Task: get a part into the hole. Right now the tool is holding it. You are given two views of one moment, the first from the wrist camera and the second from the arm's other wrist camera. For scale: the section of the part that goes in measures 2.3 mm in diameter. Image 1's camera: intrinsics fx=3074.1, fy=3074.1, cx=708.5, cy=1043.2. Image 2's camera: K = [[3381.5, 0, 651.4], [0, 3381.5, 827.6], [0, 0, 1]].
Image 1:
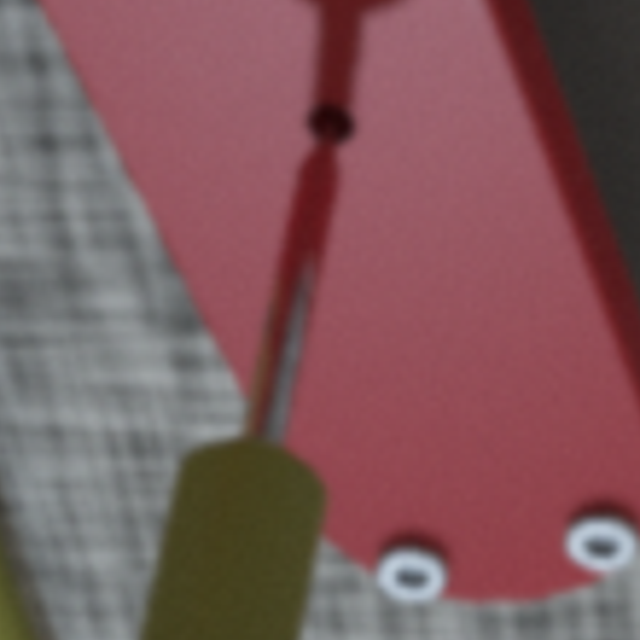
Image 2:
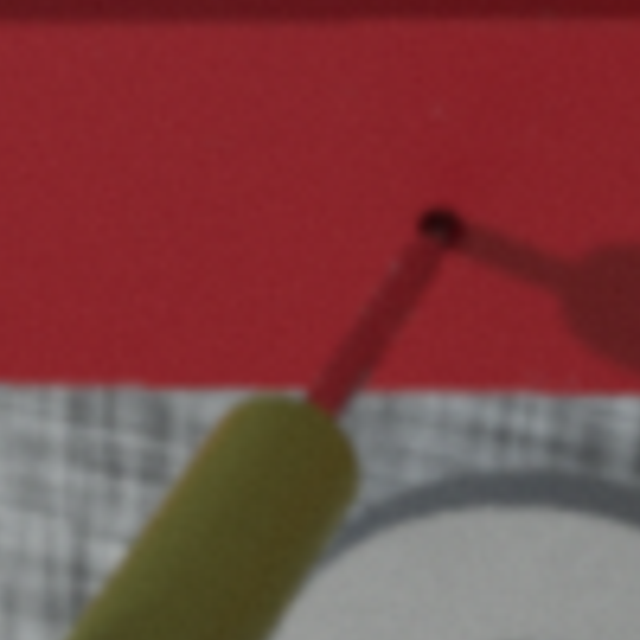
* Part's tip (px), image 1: (329, 126)
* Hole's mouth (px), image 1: (330, 124)
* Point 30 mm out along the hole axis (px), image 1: (263, 516)
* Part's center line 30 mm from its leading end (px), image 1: (236, 563)
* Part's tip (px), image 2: (441, 230)
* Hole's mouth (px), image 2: (442, 229)
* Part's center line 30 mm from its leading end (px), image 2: (253, 513)
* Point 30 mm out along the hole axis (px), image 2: (318, 558)
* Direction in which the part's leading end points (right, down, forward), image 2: [0.25, -0.59, 0.77]
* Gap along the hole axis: 0 mm
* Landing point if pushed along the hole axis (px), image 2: (441, 229)
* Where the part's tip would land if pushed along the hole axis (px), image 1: (330, 124)

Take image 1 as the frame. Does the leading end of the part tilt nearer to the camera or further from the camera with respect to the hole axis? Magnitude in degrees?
Nearer, 7°

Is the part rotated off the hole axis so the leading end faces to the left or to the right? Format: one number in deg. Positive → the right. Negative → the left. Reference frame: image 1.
2

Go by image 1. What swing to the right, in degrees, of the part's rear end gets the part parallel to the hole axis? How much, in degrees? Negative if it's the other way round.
2

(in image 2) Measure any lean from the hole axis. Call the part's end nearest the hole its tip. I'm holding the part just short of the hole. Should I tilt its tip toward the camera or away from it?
Toward the camera.
